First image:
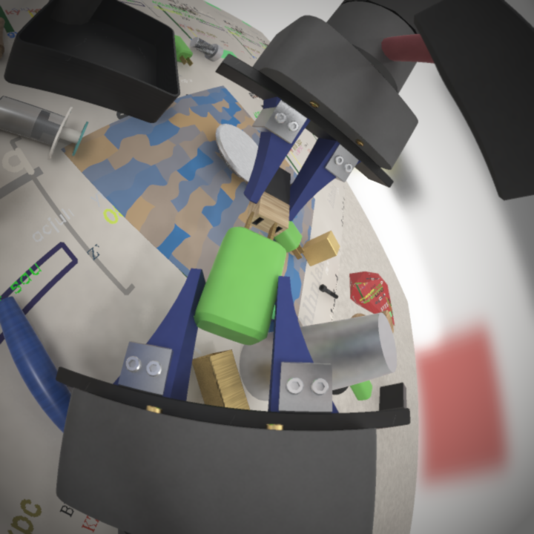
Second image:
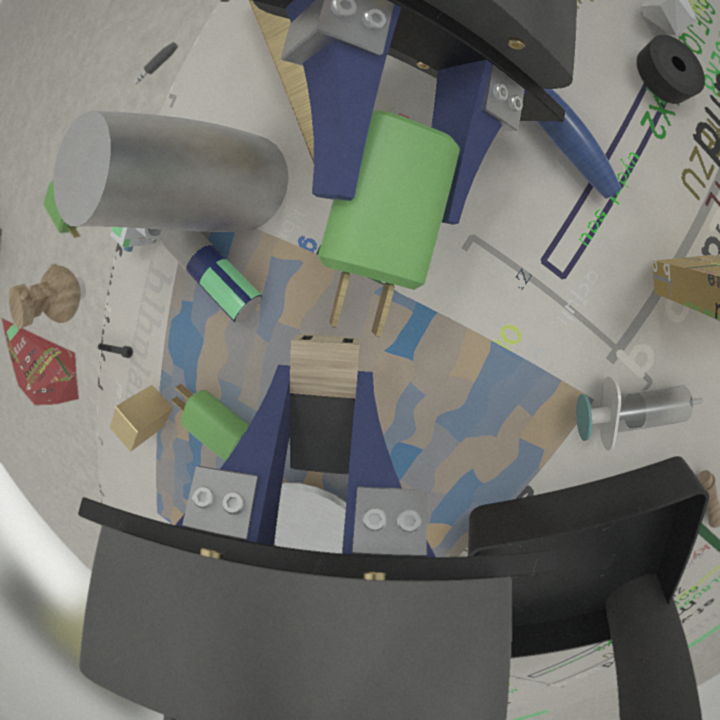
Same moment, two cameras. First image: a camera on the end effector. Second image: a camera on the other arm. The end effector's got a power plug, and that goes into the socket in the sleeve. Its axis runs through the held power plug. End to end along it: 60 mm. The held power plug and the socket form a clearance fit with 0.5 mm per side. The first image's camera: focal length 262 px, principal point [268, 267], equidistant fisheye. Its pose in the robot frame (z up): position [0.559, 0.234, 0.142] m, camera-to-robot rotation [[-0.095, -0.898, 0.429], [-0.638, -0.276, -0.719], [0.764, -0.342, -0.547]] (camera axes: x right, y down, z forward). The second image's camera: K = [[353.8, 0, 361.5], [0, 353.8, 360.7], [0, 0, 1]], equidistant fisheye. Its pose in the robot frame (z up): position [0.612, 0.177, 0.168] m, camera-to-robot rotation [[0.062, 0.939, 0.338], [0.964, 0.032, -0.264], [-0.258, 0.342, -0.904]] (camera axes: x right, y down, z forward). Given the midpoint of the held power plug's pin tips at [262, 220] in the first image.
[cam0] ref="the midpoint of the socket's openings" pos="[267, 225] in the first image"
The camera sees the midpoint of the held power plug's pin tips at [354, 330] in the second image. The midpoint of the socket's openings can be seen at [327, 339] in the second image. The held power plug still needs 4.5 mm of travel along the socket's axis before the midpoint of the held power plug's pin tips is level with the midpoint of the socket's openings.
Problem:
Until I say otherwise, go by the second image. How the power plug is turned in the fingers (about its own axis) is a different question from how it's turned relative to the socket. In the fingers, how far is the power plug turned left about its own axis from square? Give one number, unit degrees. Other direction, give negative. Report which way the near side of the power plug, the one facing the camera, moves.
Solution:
+22
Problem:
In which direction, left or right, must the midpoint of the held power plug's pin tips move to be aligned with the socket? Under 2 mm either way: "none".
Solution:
Left
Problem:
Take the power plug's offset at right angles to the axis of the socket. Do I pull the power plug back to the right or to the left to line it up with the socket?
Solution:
left
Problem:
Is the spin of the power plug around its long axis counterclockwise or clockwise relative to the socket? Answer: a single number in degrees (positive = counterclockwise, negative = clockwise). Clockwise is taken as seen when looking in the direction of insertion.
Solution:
+13
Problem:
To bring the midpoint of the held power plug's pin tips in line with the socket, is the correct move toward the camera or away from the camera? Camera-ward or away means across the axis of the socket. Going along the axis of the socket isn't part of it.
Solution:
Away
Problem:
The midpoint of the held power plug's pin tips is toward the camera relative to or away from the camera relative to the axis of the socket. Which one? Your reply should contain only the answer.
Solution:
Toward
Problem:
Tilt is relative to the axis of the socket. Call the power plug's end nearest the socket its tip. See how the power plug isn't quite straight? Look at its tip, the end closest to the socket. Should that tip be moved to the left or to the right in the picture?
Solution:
Right
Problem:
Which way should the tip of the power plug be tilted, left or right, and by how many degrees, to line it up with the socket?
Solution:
Right, 10 degrees
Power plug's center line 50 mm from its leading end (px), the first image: [234, 311]
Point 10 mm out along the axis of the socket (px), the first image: [265, 241]
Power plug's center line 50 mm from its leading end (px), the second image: [399, 161]
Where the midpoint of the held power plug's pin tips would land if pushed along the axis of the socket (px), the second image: [353, 345]
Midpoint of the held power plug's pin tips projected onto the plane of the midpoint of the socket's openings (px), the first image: [263, 213]
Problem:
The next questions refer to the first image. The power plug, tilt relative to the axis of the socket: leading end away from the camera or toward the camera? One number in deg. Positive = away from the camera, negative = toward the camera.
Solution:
+6
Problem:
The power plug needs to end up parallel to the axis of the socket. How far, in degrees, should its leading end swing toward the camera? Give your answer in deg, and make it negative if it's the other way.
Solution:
+6
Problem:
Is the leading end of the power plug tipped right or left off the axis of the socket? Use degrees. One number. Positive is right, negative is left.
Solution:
+9
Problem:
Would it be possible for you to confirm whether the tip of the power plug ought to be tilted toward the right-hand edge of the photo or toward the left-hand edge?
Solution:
It ought to be tilted toward the left-hand edge.
